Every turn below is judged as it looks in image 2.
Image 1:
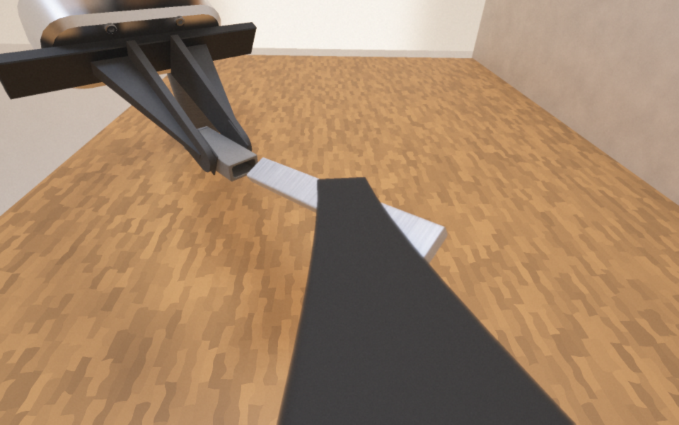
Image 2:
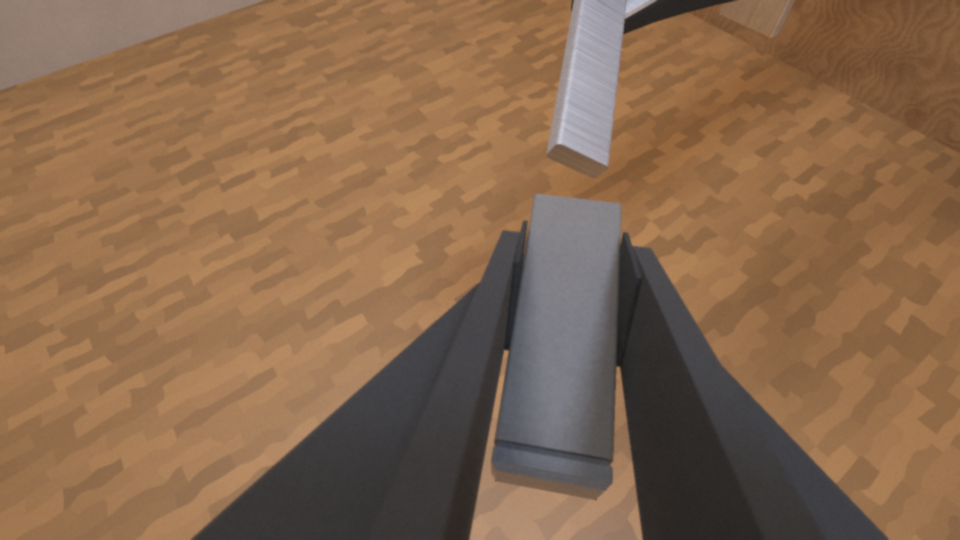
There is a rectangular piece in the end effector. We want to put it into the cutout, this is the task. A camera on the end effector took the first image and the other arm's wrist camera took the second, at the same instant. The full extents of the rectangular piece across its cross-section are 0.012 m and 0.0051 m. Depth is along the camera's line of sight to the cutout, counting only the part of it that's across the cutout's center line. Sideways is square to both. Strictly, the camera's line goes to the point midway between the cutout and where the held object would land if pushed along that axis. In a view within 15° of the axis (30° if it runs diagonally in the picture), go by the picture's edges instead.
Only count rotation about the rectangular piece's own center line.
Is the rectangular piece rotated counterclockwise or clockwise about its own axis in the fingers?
Clockwise
